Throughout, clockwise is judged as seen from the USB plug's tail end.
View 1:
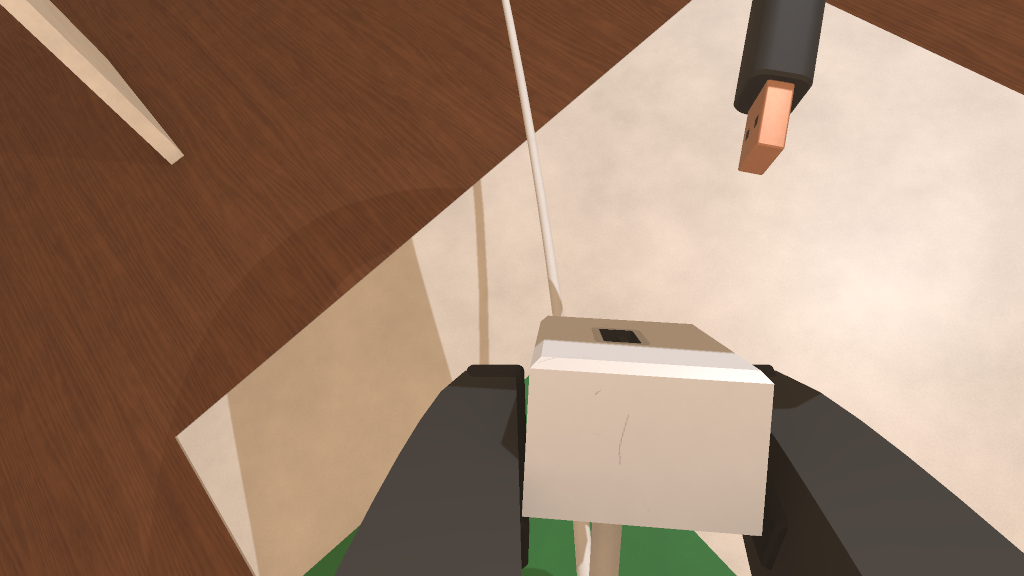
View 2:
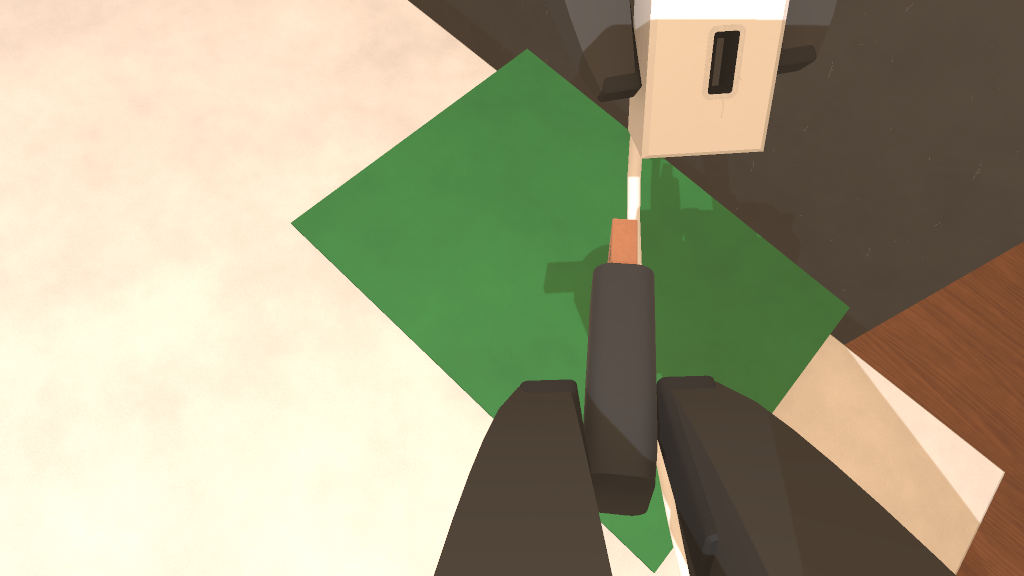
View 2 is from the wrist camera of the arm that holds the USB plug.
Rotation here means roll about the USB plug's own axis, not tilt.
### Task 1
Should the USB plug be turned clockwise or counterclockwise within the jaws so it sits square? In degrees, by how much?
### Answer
Clockwise, 1.9°

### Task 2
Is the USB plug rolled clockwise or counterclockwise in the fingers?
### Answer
Counterclockwise
